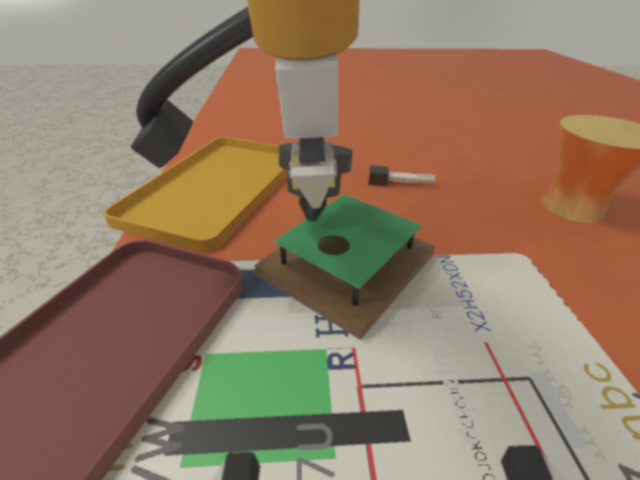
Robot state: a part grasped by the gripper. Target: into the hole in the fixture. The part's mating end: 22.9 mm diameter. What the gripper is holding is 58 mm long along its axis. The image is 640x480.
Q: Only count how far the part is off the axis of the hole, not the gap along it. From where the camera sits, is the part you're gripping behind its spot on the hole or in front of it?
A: Behind
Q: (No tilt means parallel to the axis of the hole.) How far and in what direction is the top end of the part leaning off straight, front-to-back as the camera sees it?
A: 14° away from the camera
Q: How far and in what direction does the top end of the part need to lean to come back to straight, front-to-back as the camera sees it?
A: 14° toward the camera
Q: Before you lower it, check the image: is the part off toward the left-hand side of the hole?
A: Yes
